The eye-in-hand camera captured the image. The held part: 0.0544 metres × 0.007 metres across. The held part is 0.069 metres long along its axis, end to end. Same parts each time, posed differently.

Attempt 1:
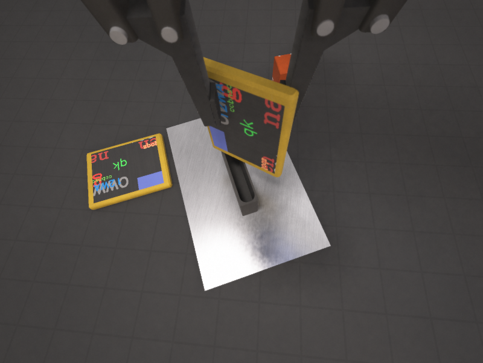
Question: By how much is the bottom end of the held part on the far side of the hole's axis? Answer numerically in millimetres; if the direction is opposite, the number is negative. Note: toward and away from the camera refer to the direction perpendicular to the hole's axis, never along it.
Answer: +2
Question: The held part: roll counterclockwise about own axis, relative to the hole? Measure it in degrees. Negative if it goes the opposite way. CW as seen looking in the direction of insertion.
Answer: +41
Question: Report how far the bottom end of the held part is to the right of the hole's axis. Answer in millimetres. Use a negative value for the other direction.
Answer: +8
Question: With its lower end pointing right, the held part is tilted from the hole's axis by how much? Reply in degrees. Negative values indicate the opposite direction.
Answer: 0
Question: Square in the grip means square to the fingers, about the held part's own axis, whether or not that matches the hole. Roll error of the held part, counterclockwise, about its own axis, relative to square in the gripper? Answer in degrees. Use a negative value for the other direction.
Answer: -31
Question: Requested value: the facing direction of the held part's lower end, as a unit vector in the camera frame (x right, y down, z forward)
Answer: [0.06, 0.45, 0.89]

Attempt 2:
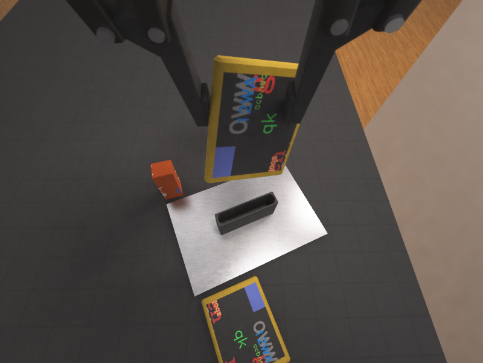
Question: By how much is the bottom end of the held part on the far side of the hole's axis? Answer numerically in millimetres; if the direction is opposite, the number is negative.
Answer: -5
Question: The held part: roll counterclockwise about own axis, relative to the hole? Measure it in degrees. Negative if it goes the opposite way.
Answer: -5
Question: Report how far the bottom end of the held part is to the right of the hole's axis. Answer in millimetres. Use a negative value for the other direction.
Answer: -5
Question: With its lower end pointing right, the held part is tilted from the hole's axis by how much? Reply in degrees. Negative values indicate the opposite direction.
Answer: -5
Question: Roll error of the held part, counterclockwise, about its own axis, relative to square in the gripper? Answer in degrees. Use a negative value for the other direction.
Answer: +22
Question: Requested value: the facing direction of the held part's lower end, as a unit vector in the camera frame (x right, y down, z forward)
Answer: [-0.16, 0.76, 0.63]

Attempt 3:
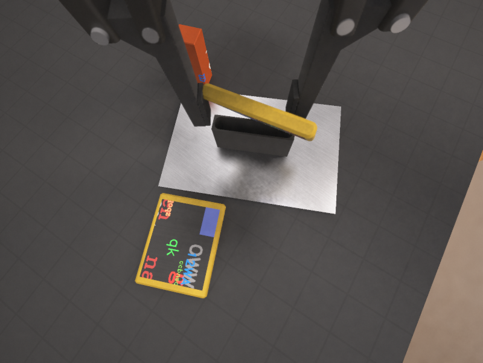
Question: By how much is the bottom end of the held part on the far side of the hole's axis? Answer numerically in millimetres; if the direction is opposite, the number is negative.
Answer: +3
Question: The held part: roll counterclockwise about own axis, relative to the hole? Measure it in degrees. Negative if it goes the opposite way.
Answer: -17
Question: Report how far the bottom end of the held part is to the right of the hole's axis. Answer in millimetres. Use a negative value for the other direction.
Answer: +17
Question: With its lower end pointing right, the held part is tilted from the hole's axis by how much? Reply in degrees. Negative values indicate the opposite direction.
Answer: +12
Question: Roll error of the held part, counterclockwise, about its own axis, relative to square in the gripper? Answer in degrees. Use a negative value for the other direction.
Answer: -23
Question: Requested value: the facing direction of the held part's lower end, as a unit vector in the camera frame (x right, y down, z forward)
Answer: [0.30, -0.15, 0.94]

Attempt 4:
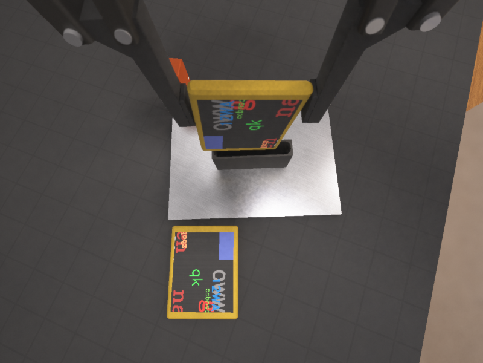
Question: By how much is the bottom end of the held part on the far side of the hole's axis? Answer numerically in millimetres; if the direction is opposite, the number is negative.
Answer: 0
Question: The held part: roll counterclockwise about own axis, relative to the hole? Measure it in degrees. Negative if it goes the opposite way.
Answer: +2
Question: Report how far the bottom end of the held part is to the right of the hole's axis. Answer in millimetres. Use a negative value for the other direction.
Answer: -9
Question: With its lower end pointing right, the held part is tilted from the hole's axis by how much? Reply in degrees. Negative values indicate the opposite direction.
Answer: -7
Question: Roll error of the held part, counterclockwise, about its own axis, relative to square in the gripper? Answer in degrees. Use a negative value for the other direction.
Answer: +3
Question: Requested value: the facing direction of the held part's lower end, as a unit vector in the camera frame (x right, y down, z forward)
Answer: [-0.09, 0.22, 0.97]

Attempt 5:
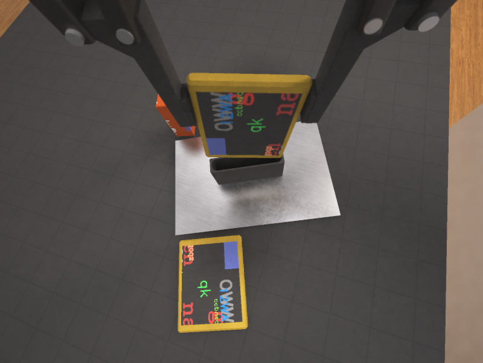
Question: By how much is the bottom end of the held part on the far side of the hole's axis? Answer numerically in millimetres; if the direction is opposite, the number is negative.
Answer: -5
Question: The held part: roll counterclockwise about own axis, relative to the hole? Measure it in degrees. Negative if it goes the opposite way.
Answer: -6
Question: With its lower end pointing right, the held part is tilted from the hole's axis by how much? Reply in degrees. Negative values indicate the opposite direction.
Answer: -8
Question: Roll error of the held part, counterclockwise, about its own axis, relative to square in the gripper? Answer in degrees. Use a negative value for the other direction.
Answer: 0
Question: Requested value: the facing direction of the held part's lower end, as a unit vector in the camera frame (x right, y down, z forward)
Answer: [-0.03, 0.36, 0.93]

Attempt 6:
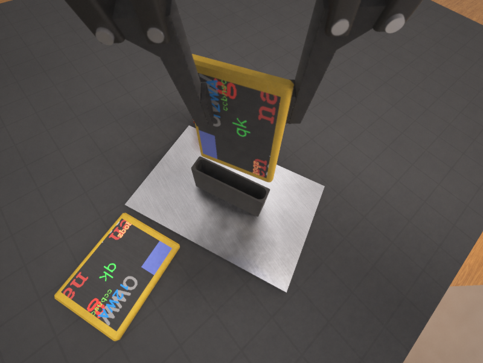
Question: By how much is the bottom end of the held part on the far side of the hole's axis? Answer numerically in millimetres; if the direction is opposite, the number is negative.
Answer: +2
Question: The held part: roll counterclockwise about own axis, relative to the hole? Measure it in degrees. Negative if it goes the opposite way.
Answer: 0
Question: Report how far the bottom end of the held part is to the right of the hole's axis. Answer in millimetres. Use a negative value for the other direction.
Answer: +4
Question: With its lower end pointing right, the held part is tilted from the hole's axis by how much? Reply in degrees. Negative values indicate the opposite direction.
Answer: +3
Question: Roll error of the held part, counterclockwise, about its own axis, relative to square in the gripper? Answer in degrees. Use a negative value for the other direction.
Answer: -26
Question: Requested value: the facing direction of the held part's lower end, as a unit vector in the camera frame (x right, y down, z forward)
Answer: [-0.01, 0.58, 0.81]

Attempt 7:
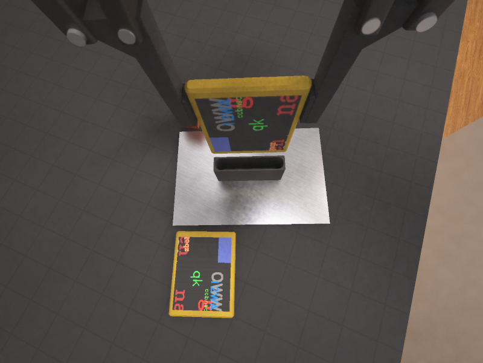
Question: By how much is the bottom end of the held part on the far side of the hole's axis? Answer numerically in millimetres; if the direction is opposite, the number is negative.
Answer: 0
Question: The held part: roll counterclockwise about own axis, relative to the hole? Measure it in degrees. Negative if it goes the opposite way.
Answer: 0
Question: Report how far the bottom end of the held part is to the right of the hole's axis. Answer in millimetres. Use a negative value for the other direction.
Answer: 0
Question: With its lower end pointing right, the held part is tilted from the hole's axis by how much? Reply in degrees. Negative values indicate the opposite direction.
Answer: 0
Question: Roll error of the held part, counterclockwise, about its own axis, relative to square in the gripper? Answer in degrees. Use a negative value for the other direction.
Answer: 0
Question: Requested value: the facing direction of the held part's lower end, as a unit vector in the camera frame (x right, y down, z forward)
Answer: [0.04, 0.27, 0.96]
